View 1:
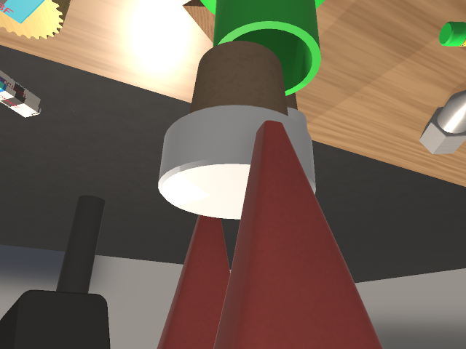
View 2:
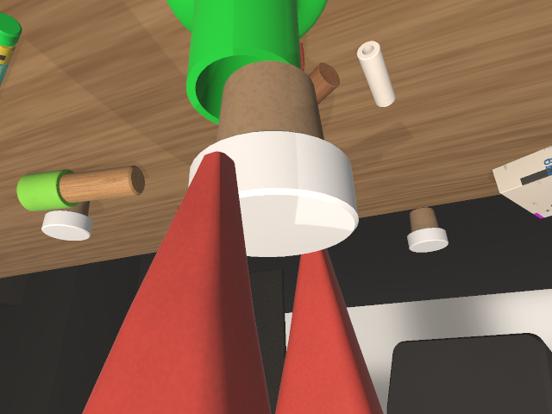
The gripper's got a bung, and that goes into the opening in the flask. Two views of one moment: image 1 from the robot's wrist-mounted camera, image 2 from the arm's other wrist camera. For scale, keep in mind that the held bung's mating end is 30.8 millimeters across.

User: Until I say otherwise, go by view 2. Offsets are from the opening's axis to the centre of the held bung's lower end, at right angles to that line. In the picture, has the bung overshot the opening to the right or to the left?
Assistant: It has overshot to the right.
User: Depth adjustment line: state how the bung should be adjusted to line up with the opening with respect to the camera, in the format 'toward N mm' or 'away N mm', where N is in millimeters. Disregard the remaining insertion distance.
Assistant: away 5.2 mm
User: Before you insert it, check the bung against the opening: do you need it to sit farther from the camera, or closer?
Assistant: Farther
